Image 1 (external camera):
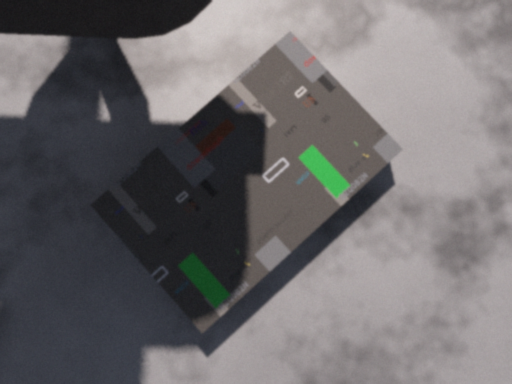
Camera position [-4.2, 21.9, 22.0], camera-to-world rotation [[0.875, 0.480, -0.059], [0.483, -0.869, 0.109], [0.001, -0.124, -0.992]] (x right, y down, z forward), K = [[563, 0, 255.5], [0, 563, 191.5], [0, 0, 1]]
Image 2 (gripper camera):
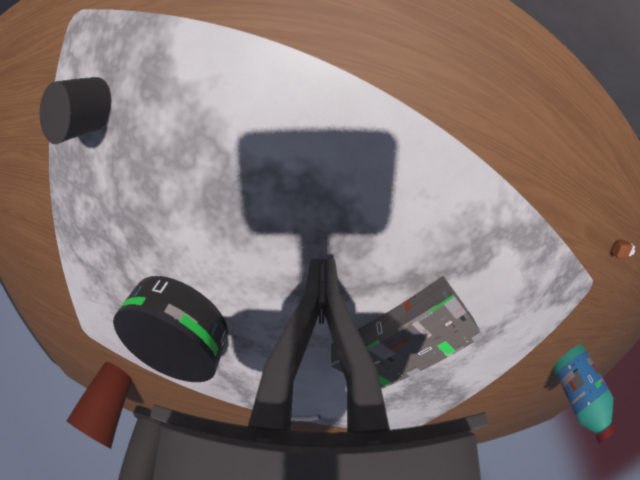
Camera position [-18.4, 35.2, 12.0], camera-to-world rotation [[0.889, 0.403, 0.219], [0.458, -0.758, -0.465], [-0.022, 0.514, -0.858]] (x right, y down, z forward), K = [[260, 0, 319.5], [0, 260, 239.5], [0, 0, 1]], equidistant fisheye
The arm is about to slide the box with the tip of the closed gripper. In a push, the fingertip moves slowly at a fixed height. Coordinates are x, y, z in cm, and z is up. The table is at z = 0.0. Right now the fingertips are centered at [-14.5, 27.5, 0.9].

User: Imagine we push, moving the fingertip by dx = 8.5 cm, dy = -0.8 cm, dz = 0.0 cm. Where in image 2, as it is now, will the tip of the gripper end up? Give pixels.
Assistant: [427, 323]

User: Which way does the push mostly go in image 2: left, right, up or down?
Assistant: right

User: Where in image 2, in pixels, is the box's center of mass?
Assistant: [407, 343]

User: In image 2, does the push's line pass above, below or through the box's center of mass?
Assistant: Above it

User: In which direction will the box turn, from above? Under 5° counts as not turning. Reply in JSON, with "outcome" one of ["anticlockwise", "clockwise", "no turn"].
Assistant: {"outcome": "clockwise"}
